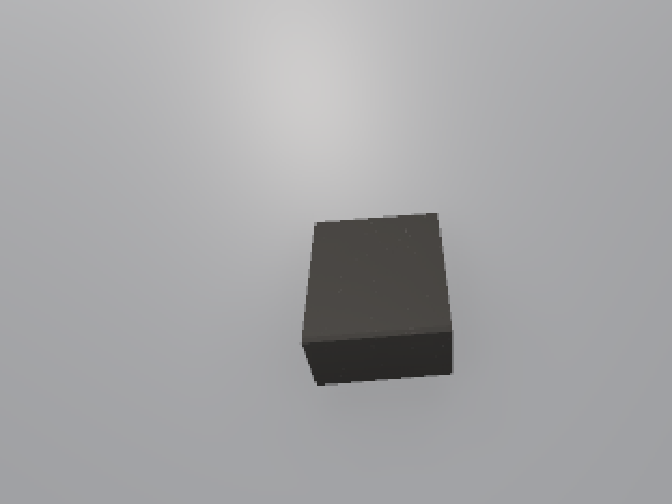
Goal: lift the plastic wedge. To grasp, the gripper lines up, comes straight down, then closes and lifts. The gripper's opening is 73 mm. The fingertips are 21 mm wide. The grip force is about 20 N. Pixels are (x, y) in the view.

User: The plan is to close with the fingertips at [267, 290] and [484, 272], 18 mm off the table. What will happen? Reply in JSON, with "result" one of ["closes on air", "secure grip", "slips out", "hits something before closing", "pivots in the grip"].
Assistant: {"result": "secure grip"}
